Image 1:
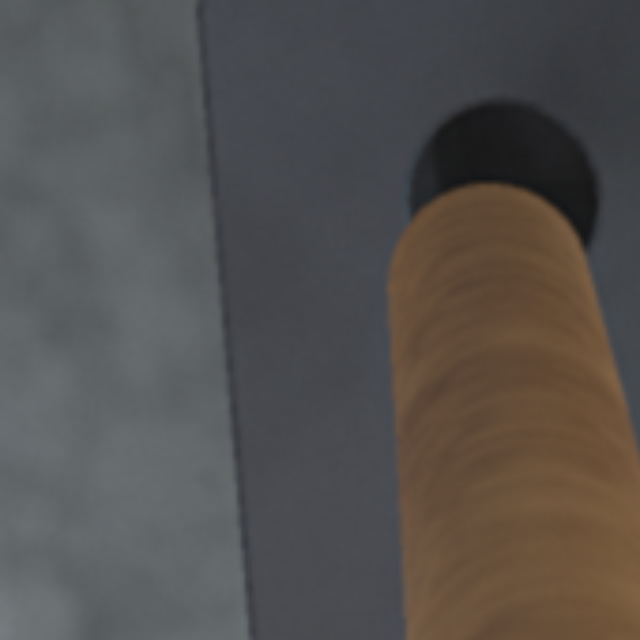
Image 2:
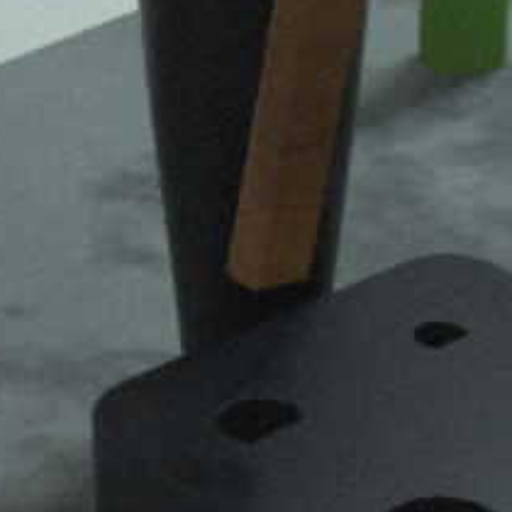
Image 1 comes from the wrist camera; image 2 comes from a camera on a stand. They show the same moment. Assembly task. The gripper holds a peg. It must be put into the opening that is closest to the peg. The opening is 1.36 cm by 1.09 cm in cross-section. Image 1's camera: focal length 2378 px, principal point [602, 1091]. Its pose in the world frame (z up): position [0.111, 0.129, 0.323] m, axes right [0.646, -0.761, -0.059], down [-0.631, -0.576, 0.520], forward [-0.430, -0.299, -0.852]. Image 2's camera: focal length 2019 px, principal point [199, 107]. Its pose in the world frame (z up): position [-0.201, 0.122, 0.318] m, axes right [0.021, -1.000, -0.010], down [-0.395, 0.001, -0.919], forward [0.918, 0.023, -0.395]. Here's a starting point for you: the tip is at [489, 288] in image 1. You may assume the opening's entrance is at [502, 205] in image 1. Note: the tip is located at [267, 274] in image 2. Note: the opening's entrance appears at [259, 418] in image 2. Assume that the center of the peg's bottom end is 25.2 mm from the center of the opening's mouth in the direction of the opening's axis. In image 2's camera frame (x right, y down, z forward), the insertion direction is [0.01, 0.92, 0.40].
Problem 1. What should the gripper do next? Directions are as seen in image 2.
Tilt the peg's back end 9 degrees left and 2 degrees toward the camera, pivoting on its tip. Roll it 2 degrees counterclockwise, as seen from its back end. Move the peg 1.2 mm left and 1.0 mm toward the camera. Then slide it straight in.
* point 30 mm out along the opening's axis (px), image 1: [456, 305]
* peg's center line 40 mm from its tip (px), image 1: [530, 543]
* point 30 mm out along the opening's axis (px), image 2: [260, 249]
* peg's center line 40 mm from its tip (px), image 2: [312, 31]
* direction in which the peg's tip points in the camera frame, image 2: [-0.15, 0.92, 0.36]
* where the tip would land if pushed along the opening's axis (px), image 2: [267, 415]
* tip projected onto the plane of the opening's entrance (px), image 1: [524, 206]

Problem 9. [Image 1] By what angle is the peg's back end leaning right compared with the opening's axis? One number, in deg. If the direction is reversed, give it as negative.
+8

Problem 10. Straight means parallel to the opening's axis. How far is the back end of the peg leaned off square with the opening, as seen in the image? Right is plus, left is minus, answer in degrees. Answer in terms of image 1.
8°
